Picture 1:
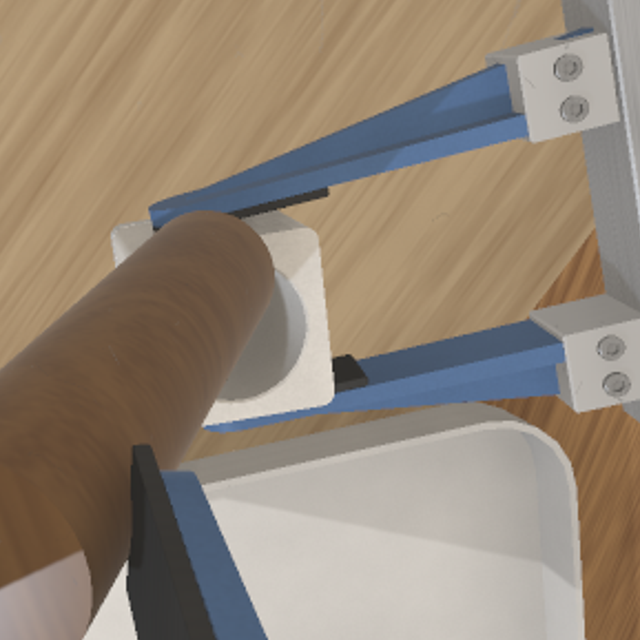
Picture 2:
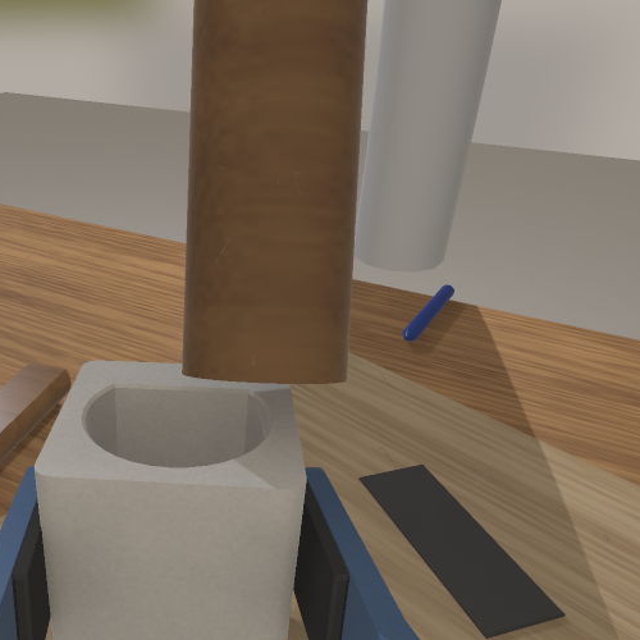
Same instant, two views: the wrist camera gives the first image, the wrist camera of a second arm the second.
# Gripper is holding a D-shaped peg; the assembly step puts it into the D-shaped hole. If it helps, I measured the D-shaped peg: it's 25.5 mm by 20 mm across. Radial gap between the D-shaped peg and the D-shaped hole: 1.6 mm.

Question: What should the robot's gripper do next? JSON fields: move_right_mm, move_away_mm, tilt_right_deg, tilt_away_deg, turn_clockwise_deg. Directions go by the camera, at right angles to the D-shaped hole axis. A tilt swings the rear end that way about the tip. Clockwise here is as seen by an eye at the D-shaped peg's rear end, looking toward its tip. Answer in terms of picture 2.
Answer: {"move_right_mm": -13.1, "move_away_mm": -4.8, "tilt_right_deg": 0, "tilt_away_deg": -22, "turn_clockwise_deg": 12}
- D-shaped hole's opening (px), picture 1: (235, 332)
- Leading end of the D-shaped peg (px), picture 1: (207, 276)
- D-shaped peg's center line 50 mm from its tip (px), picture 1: (141, 357)
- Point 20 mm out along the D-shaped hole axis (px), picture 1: (257, 358)
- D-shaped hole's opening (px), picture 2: (177, 413)
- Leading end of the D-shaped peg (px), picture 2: (262, 376)
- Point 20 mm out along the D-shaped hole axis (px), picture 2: (178, 290)
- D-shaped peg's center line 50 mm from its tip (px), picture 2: (277, 45)
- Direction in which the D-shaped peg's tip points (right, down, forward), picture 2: [-0.03, 1.00, 0.09]
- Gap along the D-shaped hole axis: 0.0047 m
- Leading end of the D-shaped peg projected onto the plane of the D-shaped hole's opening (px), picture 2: (260, 402)
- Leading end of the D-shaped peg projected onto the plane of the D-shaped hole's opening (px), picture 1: (202, 271)
